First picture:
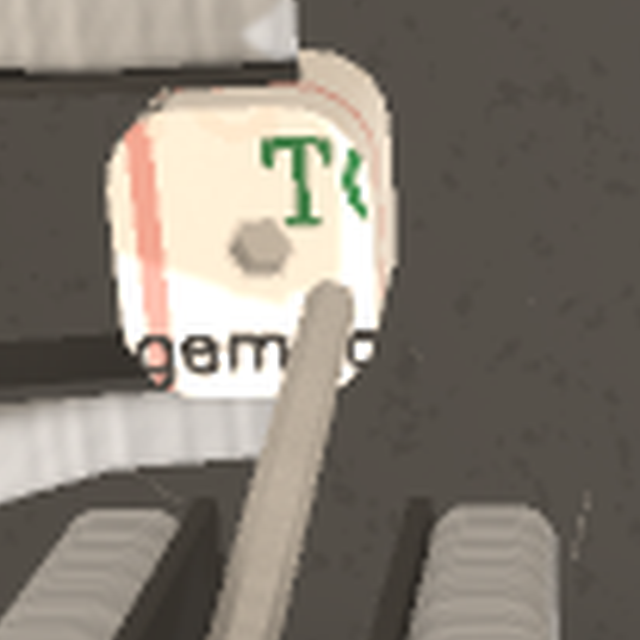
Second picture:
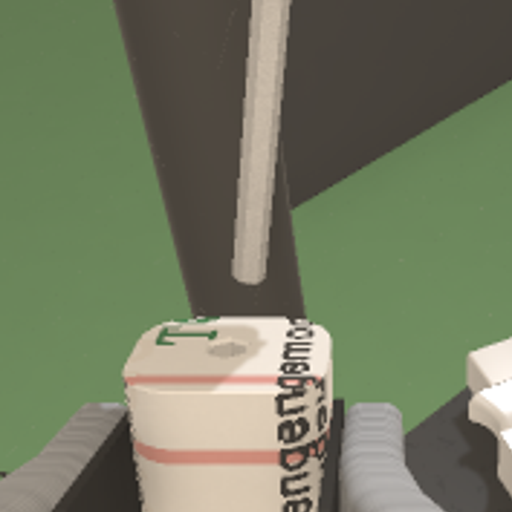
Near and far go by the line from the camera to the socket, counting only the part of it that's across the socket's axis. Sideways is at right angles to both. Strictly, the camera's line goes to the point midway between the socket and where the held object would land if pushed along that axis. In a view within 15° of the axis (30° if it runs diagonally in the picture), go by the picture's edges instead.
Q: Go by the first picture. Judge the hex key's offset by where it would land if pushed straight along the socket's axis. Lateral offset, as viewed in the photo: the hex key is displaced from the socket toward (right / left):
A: Right

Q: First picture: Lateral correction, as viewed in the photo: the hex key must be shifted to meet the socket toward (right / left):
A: Left

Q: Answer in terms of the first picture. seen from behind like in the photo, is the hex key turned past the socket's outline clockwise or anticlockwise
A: clockwise

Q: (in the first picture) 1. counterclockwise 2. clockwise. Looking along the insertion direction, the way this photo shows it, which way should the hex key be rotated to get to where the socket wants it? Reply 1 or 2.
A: 1

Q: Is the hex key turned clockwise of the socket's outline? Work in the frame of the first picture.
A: Yes.

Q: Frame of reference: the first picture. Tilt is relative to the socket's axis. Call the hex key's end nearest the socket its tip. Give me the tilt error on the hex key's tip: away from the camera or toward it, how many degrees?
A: Toward the camera, 8°

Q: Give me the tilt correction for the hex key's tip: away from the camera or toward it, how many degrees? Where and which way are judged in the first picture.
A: Away from the camera, 8°
